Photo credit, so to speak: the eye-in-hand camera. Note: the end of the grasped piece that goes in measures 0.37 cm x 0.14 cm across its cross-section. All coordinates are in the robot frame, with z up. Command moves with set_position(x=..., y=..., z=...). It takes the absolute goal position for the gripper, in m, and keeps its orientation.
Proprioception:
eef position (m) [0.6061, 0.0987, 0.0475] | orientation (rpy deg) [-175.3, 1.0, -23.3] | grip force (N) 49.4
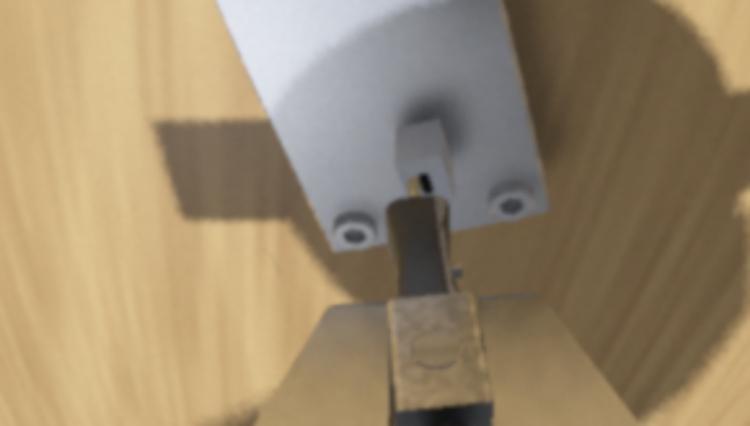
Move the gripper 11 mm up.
set_position(x=0.6061, y=0.0987, z=0.0585)
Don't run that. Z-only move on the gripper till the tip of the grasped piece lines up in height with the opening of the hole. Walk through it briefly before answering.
Now at [0.6061, 0.0987, 0.0475]
Move by [0.0000, 0.0000, -0.0116]
x: 0.6061 + 0.0000 = 0.6061
y: 0.0987 + 0.0000 = 0.0987
z: 0.0475 - 0.0116 = 0.0359
Answer: set_position(x=0.6061, y=0.0987, z=0.0359)
